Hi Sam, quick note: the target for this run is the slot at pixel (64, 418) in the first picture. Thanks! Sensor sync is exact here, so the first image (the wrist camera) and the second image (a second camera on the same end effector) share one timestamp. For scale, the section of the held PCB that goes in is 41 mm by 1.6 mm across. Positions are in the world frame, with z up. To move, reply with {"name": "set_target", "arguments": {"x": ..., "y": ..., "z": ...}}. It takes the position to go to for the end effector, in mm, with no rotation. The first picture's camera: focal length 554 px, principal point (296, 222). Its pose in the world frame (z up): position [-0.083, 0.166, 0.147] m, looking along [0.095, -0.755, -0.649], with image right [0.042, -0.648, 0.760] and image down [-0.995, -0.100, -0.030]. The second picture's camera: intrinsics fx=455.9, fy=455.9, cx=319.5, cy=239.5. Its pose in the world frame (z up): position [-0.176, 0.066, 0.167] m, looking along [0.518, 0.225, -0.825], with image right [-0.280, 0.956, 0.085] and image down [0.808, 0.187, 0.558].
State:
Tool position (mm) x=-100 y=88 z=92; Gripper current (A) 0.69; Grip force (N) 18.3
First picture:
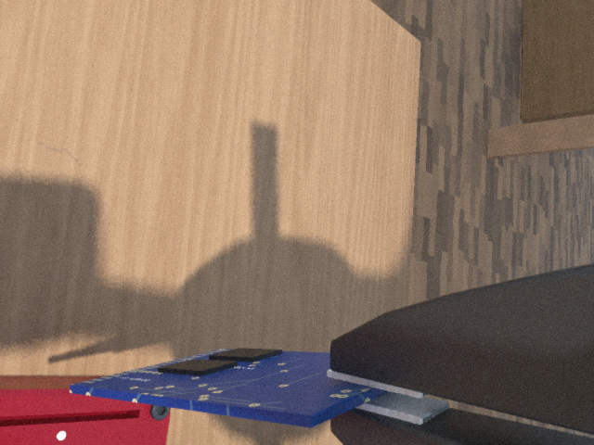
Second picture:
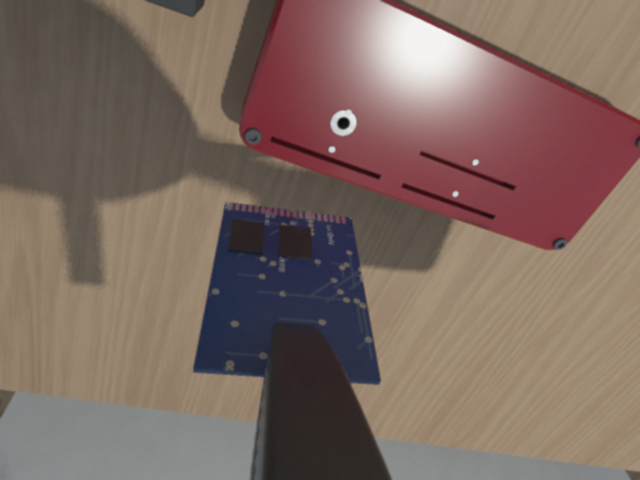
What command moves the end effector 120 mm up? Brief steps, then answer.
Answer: Now at x=-100 y=88 z=92
Move by x=0 y=0 z=120
x: -100 + 0 = -100
y: 88 + 0 = 88
z: 92 + 120 = 212
Answer: {"name": "set_target", "arguments": {"x": -100, "y": 88, "z": 212}}

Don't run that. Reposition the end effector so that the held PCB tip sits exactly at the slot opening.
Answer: {"name": "set_target", "arguments": {"x": -113, "y": 99, "z": 73}}
